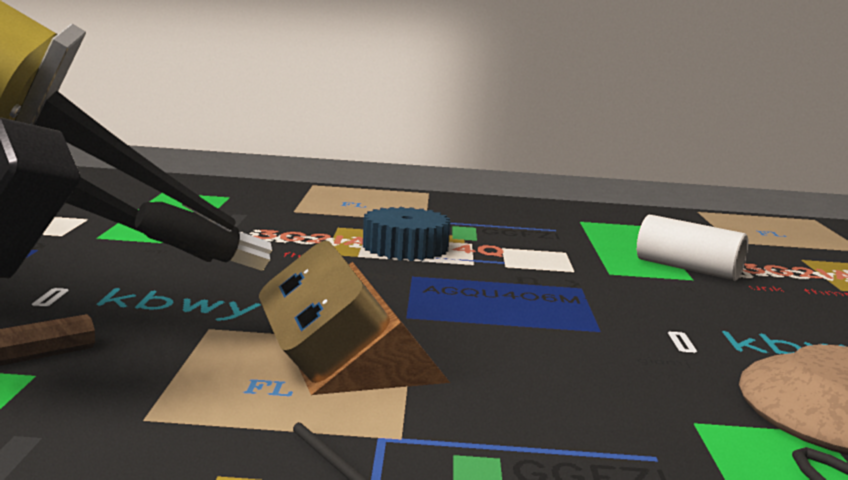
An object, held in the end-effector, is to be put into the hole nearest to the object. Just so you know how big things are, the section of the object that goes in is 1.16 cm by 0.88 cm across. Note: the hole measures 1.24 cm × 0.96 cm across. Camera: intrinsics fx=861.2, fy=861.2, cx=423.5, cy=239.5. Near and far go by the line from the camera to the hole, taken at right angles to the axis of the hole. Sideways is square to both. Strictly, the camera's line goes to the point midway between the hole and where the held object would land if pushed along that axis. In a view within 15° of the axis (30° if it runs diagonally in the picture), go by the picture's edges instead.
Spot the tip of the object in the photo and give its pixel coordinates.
(265, 255)
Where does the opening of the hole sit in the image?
(290, 285)
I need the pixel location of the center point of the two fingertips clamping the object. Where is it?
(223, 242)
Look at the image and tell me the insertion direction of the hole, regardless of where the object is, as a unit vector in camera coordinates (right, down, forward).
[0.54, 0.73, 0.42]
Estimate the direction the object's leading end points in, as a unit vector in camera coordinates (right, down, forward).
[0.79, 0.30, 0.53]
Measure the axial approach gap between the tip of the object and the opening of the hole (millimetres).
15.6
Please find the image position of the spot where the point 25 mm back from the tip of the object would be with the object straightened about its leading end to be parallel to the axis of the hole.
(226, 210)
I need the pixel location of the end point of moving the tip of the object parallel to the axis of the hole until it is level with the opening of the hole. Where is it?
(288, 282)
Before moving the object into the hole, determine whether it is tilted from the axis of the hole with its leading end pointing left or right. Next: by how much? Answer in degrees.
28.5° right
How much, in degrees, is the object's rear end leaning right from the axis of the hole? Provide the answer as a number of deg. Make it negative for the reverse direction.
-28.5
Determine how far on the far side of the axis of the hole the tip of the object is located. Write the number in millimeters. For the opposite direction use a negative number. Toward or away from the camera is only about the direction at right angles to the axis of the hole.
3.3
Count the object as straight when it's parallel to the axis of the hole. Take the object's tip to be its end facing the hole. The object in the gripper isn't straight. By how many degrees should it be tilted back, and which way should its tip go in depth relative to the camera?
6.8°, tip toward the camera
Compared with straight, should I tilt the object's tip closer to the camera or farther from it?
Closer to the camera.
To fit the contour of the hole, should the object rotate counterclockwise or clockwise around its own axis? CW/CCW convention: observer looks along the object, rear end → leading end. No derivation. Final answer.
Counterclockwise
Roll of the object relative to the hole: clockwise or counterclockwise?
Clockwise
